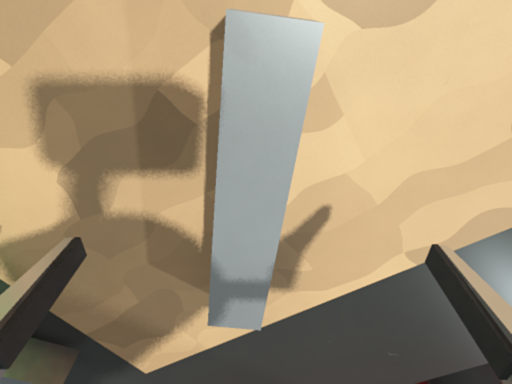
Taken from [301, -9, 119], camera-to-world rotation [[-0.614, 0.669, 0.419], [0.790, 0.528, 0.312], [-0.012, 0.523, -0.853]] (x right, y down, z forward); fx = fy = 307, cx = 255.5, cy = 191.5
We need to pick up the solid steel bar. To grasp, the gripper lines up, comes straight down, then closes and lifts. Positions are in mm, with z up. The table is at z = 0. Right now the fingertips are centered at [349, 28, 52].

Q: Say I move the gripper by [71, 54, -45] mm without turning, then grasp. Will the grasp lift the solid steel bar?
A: No

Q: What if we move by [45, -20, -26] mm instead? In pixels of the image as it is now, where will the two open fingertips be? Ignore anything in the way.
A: [24, 244] and [271, 249]

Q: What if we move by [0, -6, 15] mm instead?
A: [31, 275] and [438, 283]
